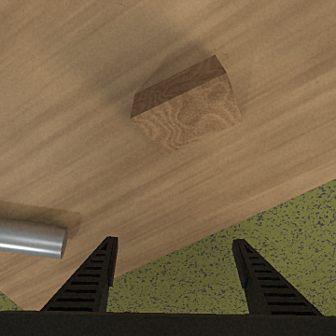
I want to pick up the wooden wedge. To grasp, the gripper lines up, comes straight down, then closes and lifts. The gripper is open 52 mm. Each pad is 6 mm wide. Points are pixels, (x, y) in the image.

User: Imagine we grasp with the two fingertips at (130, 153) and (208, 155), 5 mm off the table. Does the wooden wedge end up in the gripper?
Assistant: No
